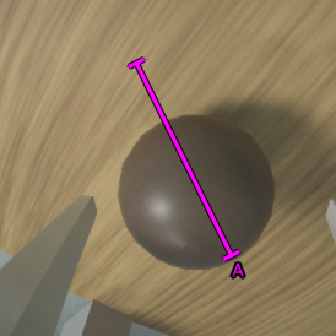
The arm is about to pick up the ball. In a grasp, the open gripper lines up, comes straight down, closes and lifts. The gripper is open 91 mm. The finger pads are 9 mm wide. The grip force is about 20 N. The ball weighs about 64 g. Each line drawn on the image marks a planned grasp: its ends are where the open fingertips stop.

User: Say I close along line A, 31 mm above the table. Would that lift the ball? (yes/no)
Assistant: yes
